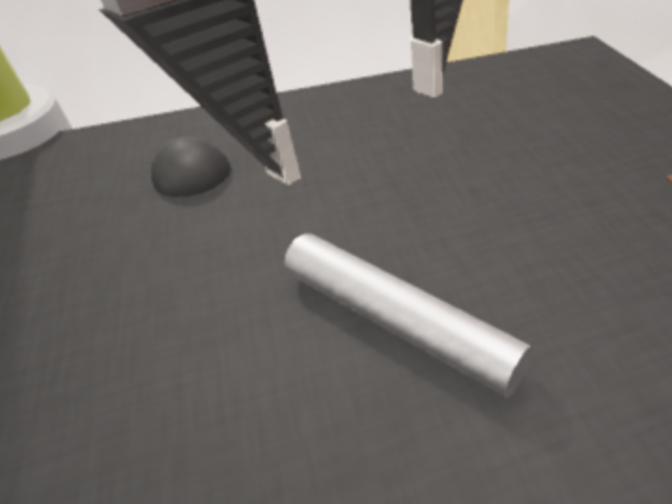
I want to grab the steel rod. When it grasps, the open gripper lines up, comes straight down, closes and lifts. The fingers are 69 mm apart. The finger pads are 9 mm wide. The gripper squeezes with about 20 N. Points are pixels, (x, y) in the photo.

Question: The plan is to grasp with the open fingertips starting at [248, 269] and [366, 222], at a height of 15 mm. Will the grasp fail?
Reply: Yes.
